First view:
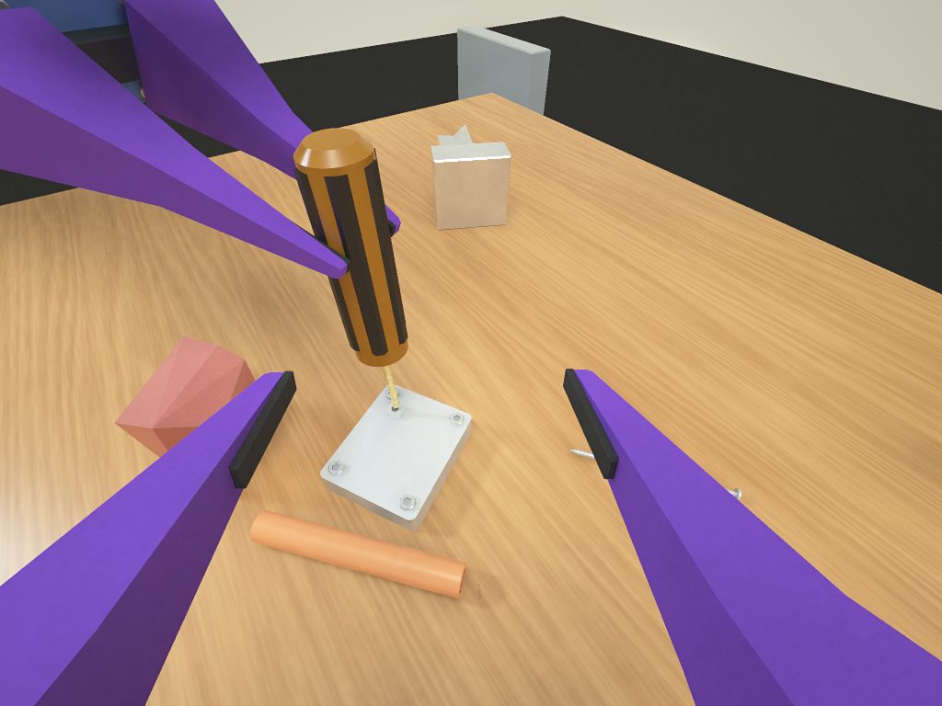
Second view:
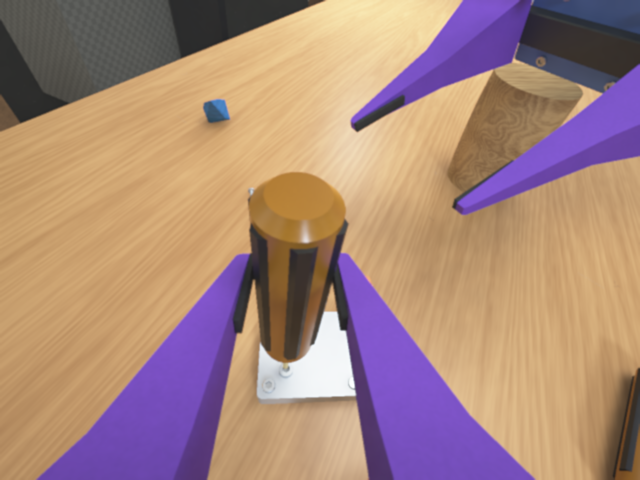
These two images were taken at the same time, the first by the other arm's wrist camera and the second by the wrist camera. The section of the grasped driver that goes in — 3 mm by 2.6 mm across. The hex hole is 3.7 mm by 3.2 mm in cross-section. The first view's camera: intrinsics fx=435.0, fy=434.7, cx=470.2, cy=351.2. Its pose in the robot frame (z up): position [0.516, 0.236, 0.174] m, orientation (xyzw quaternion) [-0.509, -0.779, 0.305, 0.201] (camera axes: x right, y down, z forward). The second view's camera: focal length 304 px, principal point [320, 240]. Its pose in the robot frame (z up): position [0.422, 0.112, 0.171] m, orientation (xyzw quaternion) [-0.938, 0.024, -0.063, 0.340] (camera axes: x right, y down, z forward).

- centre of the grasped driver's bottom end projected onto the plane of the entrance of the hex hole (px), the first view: [396, 408]
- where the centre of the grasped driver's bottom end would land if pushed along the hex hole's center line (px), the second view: [285, 367]
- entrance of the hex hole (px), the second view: [286, 368]
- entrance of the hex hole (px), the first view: [394, 408]
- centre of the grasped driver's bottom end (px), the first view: [396, 405]
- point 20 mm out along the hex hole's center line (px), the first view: [388, 379]
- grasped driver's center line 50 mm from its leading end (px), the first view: [376, 323]
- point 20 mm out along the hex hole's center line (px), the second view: [286, 354]
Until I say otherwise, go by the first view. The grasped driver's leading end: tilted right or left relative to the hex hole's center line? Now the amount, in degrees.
right, 1°
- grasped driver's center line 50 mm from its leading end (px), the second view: [288, 324]
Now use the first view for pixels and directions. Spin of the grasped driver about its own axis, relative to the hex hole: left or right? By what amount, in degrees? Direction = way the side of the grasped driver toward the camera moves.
Unclear from this view: probably between 27° left and 10° right. I'd look again from closer, or from another side.
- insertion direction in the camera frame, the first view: [0.00, 0.68, 0.73]
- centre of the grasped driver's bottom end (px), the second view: [285, 366]
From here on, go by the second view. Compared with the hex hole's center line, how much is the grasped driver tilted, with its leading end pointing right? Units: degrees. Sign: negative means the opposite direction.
-1
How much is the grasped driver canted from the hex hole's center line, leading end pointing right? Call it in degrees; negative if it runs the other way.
-1
